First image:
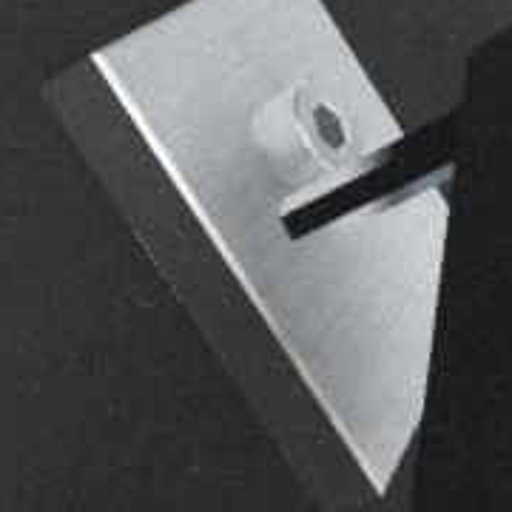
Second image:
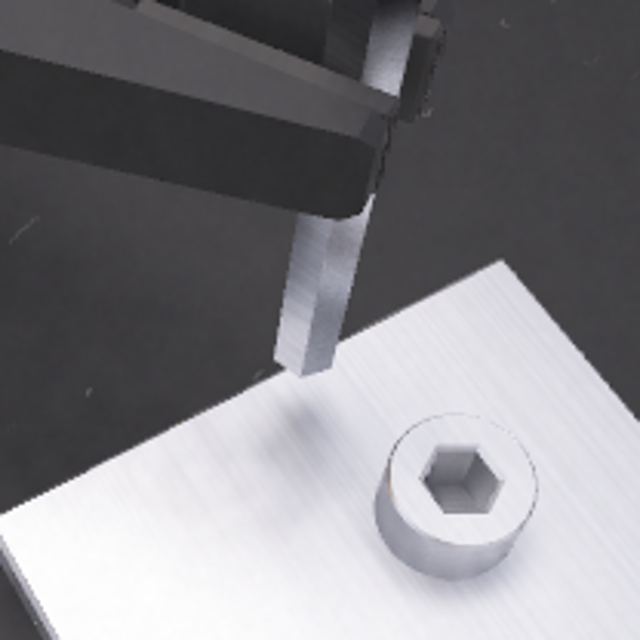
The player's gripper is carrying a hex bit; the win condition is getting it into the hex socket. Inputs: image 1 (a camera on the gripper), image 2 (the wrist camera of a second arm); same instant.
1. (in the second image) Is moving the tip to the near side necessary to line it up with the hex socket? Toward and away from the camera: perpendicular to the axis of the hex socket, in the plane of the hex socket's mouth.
Yes

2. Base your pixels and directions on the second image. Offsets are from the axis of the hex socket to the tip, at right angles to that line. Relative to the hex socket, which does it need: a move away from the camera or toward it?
toward

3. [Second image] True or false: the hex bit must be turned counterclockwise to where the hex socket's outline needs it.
False

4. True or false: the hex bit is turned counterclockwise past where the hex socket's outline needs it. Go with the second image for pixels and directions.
True

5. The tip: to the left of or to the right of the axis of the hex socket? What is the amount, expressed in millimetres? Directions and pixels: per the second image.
22 mm left

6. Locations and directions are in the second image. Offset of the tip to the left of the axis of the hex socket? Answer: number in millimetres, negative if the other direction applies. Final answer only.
22

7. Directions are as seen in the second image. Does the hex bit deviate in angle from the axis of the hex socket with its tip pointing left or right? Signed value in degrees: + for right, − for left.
-0.5

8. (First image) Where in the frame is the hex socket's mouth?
(332, 125)

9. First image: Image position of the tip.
(295, 223)

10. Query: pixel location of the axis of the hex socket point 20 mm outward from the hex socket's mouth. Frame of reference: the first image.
(431, 73)

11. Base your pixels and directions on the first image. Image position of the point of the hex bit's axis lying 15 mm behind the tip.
(376, 182)

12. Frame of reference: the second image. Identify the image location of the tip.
(304, 352)

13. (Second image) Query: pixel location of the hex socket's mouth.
(462, 478)

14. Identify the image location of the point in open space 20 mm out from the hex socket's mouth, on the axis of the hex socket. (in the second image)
(505, 390)

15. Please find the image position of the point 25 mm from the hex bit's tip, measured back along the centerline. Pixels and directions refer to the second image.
(331, 220)

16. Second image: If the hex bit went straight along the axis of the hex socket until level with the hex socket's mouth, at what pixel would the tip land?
(304, 353)

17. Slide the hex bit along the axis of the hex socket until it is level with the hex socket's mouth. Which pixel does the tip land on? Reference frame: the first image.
(294, 224)
